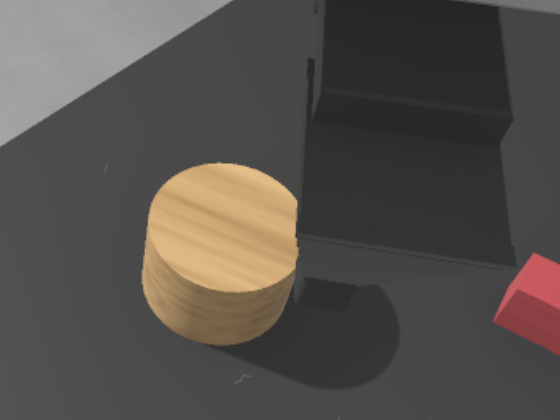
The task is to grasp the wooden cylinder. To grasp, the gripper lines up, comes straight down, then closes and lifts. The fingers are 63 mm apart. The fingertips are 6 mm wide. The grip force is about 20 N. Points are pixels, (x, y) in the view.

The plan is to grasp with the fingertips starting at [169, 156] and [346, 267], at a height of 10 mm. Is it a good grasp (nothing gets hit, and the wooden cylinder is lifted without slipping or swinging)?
No
